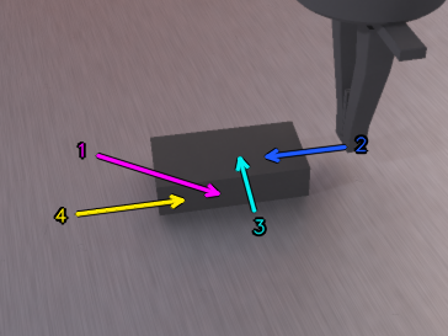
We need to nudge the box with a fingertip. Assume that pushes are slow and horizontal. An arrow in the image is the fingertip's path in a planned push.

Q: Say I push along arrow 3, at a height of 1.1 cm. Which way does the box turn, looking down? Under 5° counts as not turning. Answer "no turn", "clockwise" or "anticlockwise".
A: anticlockwise
